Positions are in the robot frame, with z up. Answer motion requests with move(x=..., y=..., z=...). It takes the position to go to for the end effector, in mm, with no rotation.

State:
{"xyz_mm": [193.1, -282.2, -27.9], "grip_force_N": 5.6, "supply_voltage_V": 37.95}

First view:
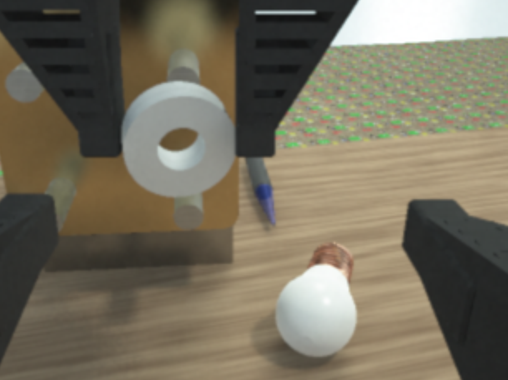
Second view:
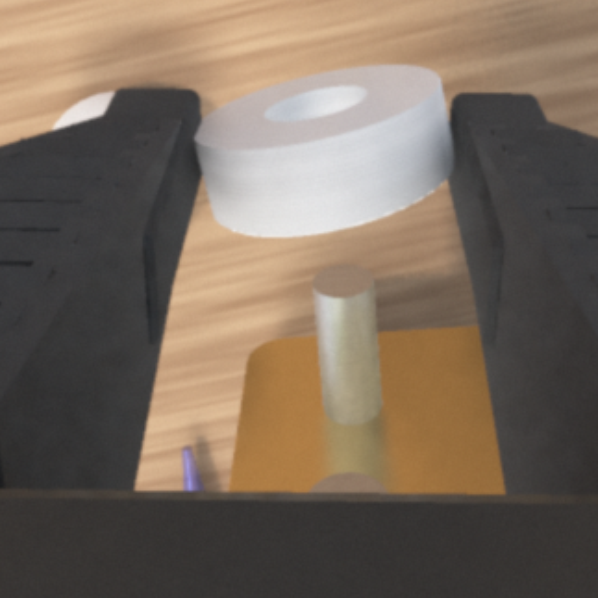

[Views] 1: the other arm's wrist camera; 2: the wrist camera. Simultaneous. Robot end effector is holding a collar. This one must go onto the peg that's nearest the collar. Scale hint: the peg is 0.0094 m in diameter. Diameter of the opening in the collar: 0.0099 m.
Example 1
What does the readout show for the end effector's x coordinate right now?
193.1
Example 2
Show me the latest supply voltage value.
37.95 V
